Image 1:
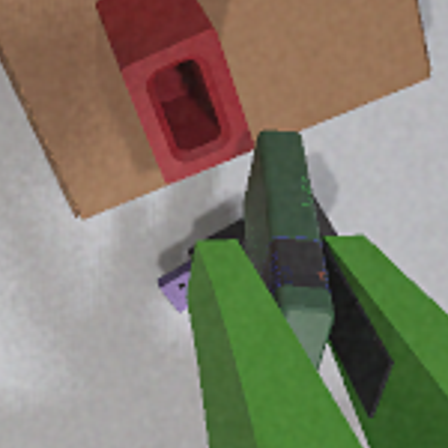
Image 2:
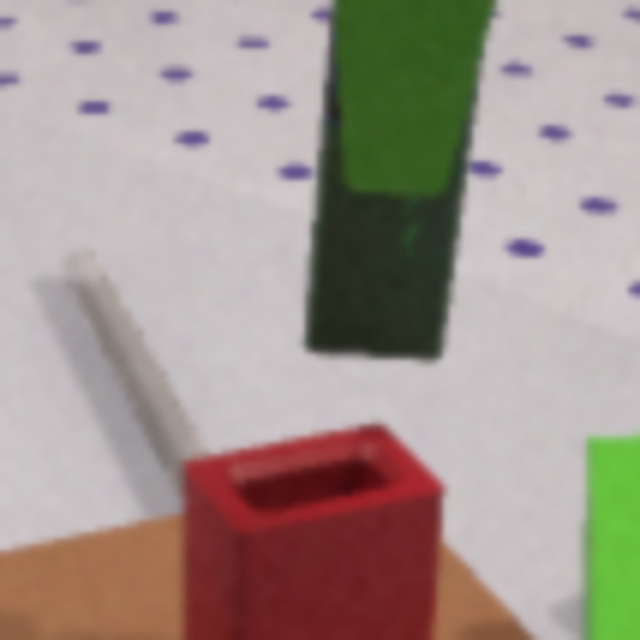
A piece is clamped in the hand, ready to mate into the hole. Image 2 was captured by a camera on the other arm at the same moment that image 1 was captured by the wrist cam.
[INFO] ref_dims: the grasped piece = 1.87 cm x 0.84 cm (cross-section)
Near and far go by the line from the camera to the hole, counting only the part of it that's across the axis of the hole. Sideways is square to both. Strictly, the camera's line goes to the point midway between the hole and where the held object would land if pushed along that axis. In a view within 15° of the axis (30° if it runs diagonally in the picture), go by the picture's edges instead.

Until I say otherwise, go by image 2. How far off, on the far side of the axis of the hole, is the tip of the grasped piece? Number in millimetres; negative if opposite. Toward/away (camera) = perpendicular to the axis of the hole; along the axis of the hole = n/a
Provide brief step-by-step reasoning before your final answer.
Image 2: leading end at (373, 340), hole at (313, 475)
Image 1: leading end at (271, 171), hole at (189, 110)
Let g be the gap along the axis, d the offset away from image 2's camera, and s the offset to the right in image 2
s ≈ 7.1 mm
In image 2 it looks 18.4 mm out along the axis: 0.86 g + 0.5 d - 0.01 s = 18.4
In image 1 it looks 9.0 mm across the axis (right is positive): 0.85 d - 0.52 s = 9.0
Solving: g = 12.8 mm, d = 14.9 mm
=> 14.9
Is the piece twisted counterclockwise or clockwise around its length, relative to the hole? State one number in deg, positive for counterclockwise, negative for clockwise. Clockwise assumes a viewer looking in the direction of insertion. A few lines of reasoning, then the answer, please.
Across its leading end, its midline runs from (307, 336) to (438, 344)
Matched to the hole, that would run from (313, 354) to (431, 327)
So it's rolled about 25° clockwise
=> -25
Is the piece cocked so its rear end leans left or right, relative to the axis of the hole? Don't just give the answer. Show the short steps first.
Leading end at (373, 340)
20 mm back along its center line: (386, 219)
If it were straight, that would be at (380, 204)
The difference has a component of 6.6 px right
At about 7.74 px/mm, that's 6.6 / 7.74 = 0.9 mm
Its rear end leans asin(0.9 / 20) = 3° that way, so its leading end points left
=> Right
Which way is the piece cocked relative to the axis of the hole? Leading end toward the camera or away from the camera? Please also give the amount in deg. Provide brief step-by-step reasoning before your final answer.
If it were straight, the piece would be seen about 63° from end-on
It's seen about 52° from end-on
Its rear end leans 63 - 52 = 11° toward the camera, so its leading end points away from the camera
=> 11 degrees away
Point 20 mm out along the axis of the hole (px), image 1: (211, 157)
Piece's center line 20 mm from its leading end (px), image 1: (278, 227)
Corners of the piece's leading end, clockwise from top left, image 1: (260, 130), (300, 133), (282, 209), (244, 207)
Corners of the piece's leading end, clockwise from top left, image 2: (307, 319), (437, 327), (439, 361), (306, 353)
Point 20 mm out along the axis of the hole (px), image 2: (318, 339)
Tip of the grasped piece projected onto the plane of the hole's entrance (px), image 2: (368, 422)
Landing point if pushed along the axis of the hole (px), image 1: (254, 141)
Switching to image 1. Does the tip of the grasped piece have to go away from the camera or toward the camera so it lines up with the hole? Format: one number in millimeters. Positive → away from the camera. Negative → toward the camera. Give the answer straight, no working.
-14.2
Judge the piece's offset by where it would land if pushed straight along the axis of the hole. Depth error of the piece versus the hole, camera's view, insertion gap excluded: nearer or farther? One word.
farther
